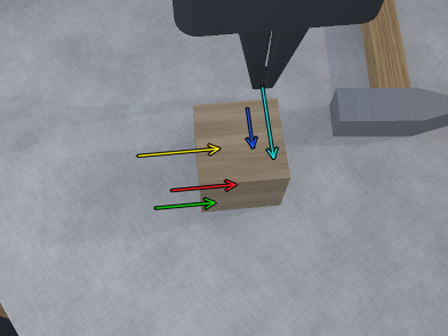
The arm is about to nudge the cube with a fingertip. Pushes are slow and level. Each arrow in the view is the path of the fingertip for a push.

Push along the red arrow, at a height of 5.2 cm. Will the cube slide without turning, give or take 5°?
No
